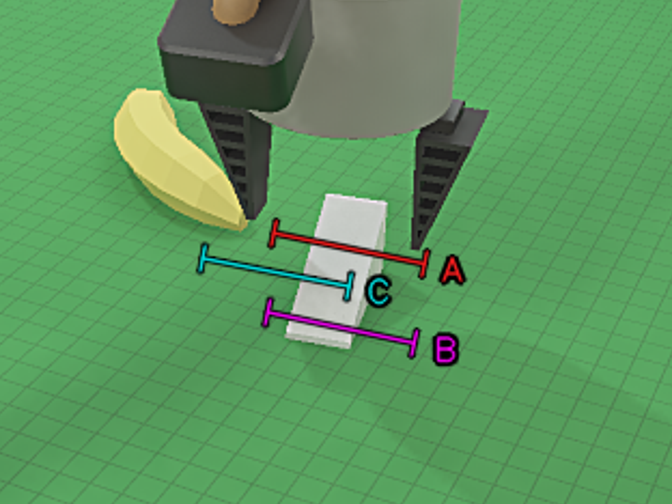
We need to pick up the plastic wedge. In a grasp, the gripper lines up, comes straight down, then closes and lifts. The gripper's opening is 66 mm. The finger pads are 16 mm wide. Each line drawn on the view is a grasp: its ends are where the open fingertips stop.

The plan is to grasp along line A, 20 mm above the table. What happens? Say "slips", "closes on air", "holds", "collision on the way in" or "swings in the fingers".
holds
